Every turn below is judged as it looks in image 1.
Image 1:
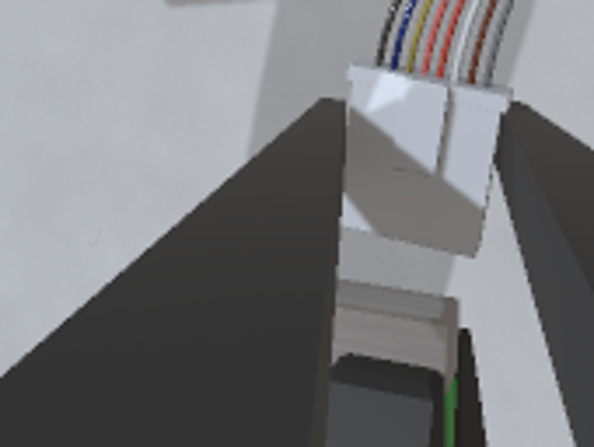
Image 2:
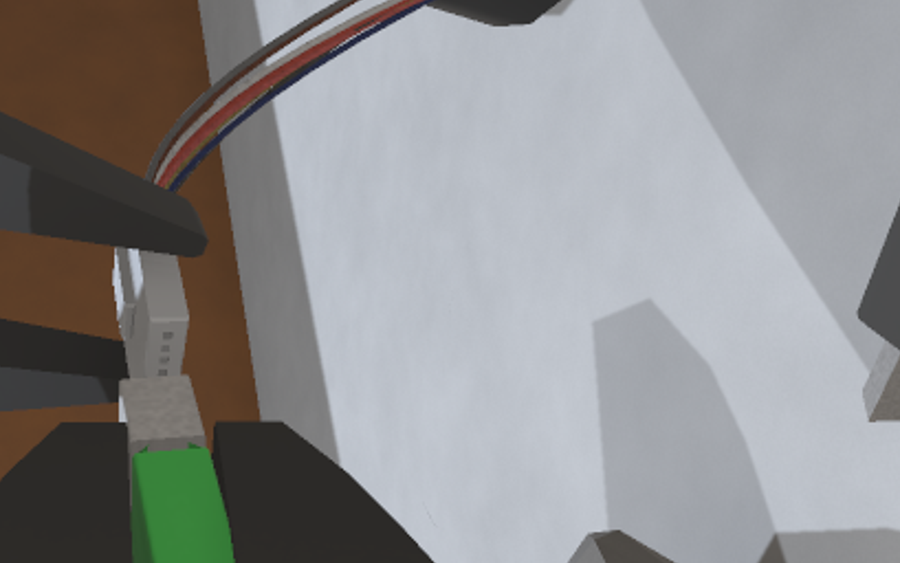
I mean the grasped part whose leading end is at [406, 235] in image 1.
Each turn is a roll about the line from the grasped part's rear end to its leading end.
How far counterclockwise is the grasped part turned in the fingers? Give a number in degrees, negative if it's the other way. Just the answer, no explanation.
-14
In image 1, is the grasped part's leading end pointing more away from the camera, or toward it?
away
